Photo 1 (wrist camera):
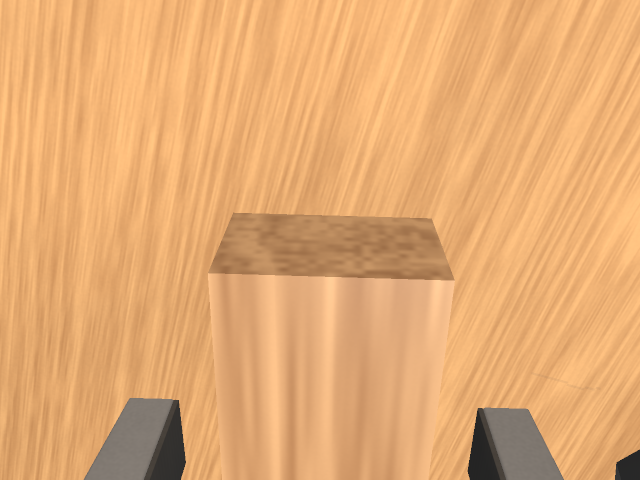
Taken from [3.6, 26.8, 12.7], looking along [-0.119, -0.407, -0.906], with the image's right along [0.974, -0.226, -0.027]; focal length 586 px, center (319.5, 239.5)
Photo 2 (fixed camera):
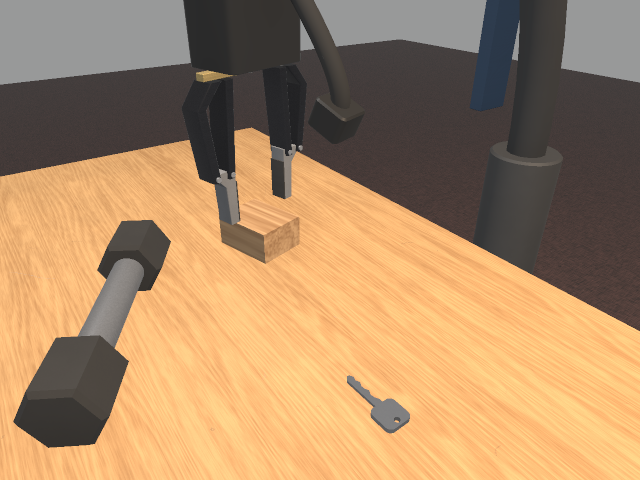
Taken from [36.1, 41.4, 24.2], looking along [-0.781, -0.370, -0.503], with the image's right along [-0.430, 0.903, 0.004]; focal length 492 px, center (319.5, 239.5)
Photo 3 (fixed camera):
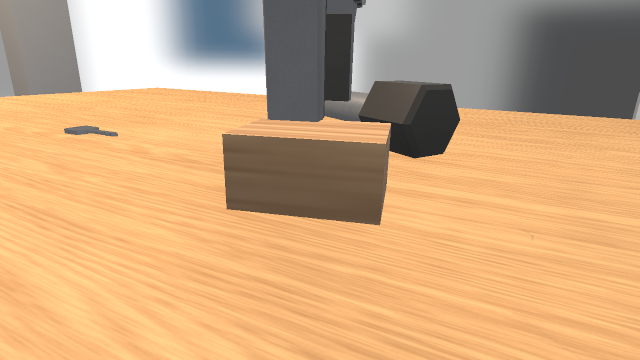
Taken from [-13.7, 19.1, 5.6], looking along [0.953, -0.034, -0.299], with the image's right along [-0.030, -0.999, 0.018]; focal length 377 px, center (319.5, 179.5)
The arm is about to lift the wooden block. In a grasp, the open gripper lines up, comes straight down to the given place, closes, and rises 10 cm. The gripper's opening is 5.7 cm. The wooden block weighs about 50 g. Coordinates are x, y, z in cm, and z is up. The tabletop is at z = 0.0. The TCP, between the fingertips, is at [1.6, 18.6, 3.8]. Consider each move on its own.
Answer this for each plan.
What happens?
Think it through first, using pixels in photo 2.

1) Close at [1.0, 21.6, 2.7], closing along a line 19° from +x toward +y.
Open fingertips: [283, 237] and [293, 208]
Their height above the table: 2.7 cm
Way in: clear.
The fingers overlap it by 0.3 cm from their tips.
They meet a corner or a slope.
That's too steep for friction to hold.
Answer: It slips out as the fingers close.

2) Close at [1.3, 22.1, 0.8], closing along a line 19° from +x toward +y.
Open fingertips: [287, 258] and [297, 227]
Their height above the table: 0.8 cm
Way in: clear.
The fingers overlap it by 2.2 cm from their tips.
They meet a corner or a slope.
That's too steep for friction to hold.
Answer: It slips out as the fingers close.

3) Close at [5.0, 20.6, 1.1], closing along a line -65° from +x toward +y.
Open fingertips: [225, 253] and [289, 254]
Their height above the table: 1.1 cm
Way in: clear.
The fingers overlap it by 1.8 cm from their tips.
They meet a corner or a slope.
That's too steep for friction to hold.
Answer: It slips out as the fingers close.

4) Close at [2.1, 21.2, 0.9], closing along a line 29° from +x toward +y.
Open fingertips: [280, 227] and [280, 259]
Their height above the table: 0.9 cm
Way in: a finger hits the wooden block at [271, 209].
Answer: A finger hits the wooden block on the way in.

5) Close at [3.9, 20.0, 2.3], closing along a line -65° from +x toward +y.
Open fingertips: [226, 234] and [289, 235]
Their height above the table: 2.3 cm
Way in: clear.
The fingers overlap it by 0.7 cm from their tips.
They meet a corner or a slope.
That's too steep for friction to hold.
Answer: It slips out as the fingers close.
